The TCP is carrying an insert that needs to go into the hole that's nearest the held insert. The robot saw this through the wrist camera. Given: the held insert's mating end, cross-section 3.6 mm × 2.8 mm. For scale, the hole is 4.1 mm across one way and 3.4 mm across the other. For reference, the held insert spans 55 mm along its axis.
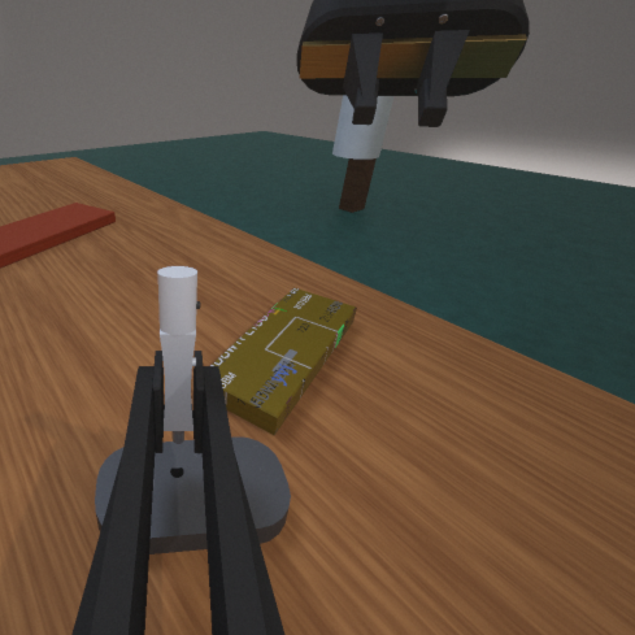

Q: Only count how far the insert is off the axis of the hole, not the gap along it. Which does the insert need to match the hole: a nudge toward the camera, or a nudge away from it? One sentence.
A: It needs a nudge toward the camera.
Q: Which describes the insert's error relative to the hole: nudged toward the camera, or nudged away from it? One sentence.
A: It's nudged away from the camera.
